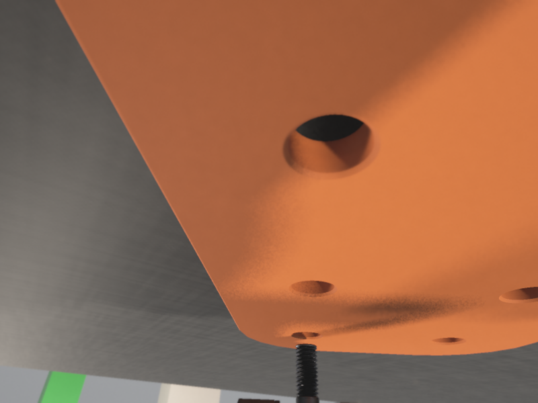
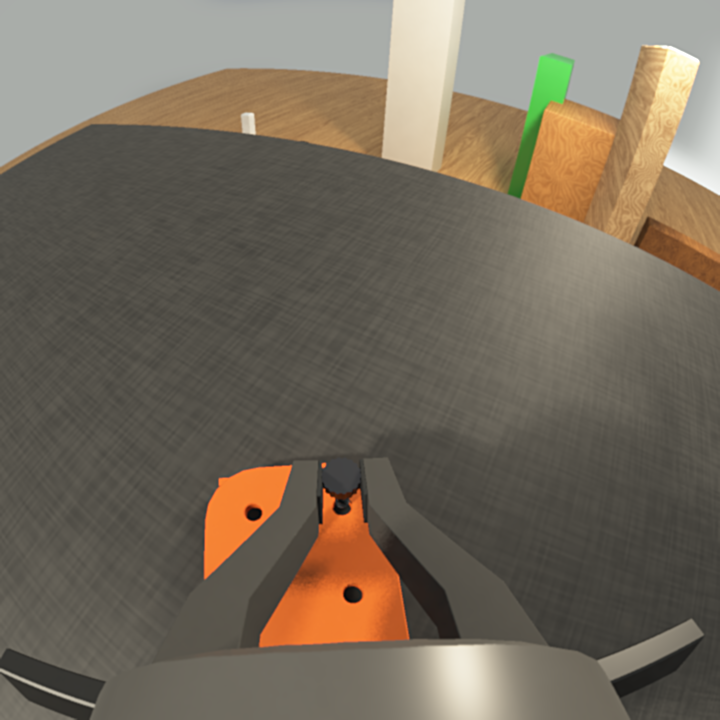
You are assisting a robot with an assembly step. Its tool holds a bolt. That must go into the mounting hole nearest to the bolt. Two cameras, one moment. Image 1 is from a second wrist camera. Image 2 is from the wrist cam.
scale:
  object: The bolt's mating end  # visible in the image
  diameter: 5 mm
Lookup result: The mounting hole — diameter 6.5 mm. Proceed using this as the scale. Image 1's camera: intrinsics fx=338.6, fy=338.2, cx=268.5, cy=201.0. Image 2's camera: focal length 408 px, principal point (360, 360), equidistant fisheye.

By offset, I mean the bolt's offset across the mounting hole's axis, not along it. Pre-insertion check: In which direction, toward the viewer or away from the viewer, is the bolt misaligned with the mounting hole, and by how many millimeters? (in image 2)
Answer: Away from the viewer, 1.1 mm
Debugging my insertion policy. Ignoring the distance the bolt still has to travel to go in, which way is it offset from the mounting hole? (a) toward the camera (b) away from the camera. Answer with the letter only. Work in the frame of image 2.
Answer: b
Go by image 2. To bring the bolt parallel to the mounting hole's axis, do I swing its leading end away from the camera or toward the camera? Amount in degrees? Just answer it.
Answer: 0 deg
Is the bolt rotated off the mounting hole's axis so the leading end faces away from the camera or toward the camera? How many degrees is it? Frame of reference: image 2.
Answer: 0 deg
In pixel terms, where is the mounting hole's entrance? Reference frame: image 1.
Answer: (306, 335)
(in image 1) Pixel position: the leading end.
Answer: (306, 345)
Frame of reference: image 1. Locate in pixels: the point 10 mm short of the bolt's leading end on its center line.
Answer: (307, 396)
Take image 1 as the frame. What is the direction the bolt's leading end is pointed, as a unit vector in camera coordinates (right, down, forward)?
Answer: [0.03, -0.83, 0.55]
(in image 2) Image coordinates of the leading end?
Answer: (342, 501)
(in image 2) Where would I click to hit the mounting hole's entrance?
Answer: (342, 506)
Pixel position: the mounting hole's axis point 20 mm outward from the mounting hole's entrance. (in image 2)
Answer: (342, 484)
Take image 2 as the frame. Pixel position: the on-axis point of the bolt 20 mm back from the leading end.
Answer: (341, 478)
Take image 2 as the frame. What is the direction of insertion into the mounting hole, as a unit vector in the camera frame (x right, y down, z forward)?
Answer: [-0.04, 0.64, 0.76]
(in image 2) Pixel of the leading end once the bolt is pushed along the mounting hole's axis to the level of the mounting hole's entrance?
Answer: (342, 503)
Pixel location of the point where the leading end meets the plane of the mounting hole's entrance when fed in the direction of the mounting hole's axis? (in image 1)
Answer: (306, 336)
